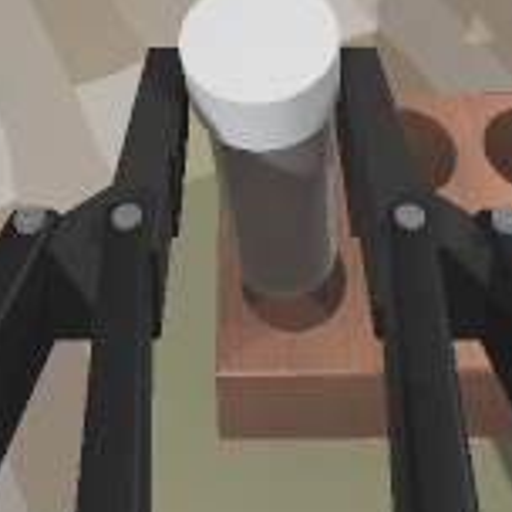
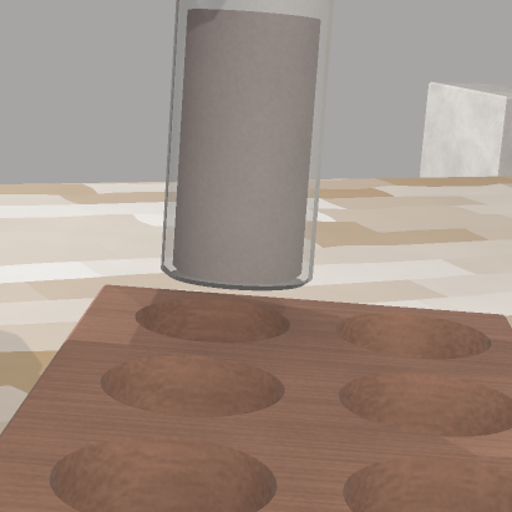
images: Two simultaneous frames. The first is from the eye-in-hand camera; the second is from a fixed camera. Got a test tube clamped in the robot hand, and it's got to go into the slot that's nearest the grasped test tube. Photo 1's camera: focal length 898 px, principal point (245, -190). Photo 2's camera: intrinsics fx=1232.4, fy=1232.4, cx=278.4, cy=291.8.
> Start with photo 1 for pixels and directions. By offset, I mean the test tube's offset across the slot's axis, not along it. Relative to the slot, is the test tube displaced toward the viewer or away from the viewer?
Away from the viewer
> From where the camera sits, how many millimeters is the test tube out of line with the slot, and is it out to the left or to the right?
2.7 mm, to the left
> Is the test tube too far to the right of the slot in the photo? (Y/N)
N
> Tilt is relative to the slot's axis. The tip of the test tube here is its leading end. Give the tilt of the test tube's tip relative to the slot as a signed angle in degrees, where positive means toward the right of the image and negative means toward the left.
+5°
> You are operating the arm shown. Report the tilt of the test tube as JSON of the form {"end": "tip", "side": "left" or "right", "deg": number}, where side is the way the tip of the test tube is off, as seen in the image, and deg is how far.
{"end": "tip", "side": "right", "deg": 5}
